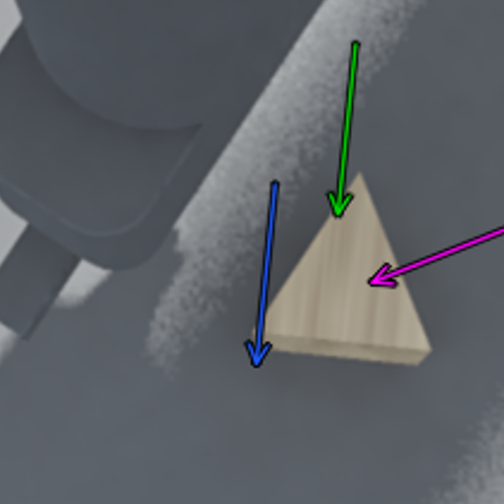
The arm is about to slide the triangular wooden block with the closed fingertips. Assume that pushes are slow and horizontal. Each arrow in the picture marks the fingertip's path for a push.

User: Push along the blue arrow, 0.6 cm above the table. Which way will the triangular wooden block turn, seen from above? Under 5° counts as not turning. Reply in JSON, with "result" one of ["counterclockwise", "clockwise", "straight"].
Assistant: {"result": "counterclockwise"}

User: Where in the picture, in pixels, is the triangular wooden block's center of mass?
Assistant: (343, 294)

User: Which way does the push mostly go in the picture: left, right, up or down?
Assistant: down

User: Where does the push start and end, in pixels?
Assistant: From (275, 183) to (256, 363)
